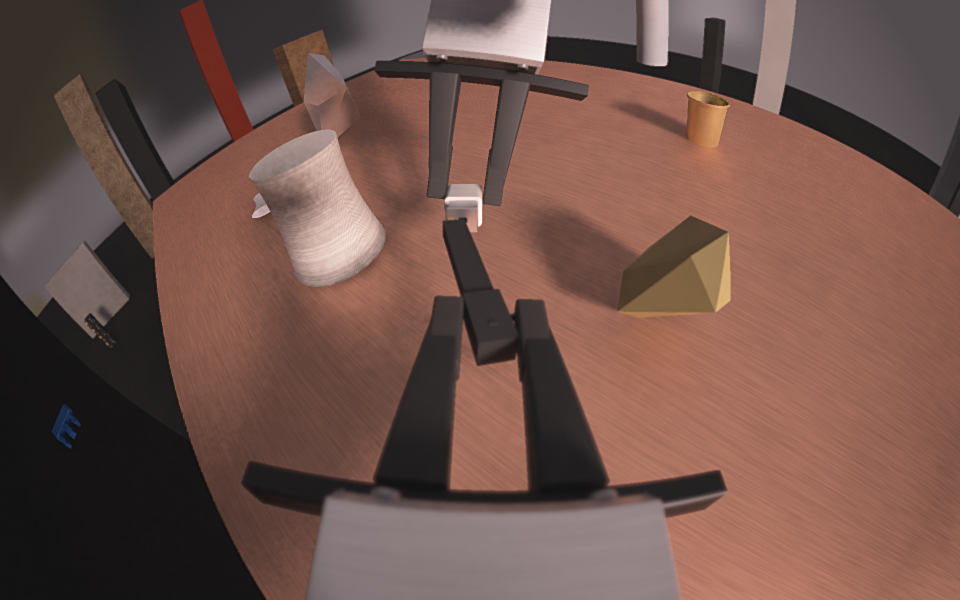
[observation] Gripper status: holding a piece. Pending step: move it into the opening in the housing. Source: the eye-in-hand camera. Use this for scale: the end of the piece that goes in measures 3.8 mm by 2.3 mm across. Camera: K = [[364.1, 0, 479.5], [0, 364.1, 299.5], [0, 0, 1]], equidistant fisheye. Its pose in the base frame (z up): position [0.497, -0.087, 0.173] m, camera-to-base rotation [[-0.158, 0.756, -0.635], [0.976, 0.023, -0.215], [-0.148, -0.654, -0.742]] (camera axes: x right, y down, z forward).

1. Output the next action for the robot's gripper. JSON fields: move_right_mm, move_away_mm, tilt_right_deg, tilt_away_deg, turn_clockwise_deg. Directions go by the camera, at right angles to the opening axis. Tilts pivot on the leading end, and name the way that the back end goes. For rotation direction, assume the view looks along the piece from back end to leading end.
{"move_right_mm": 4.9, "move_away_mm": 0.3, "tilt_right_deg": -15, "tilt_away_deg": -1, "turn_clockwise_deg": -2}
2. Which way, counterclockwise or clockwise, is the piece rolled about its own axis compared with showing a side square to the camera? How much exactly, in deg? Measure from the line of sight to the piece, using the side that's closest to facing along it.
Unclear from this view: probably between 30° clockwise and 1° clockwise. A closer look or another angle would help.
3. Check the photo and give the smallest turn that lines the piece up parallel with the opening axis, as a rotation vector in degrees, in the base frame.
[3, -5, -13]
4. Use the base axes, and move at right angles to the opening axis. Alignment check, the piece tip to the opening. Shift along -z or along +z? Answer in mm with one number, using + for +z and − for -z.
-1.8
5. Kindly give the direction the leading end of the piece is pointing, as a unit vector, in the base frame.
[-0.91, -0.40, -0.07]
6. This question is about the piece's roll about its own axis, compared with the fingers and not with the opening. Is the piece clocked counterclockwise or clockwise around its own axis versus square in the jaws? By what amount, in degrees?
Can't tell exactly from this view: somewhere between 24° clockwise and 5° counterclockwise. I'd look again from closer, or from another side.
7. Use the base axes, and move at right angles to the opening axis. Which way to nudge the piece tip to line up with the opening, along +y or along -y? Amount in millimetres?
+y, 4.6 mm
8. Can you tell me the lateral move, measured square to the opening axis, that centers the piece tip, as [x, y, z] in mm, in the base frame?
[-0.5, 4.6, -1.8]
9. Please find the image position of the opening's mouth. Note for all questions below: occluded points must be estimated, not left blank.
(462, 220)
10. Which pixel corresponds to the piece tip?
(450, 218)
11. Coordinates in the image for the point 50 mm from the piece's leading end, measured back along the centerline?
(479, 298)
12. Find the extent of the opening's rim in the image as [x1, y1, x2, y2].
[457, 217, 467, 223]
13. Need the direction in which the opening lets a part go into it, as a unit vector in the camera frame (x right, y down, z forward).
[0.01, -0.62, 0.78]
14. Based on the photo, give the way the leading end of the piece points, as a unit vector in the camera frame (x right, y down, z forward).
[-0.23, -0.66, 0.72]
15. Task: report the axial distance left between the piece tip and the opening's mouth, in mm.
0.4 mm
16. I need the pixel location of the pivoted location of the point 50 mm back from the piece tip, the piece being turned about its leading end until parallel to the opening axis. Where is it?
(437, 293)
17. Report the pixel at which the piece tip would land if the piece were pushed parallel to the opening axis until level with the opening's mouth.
(450, 218)
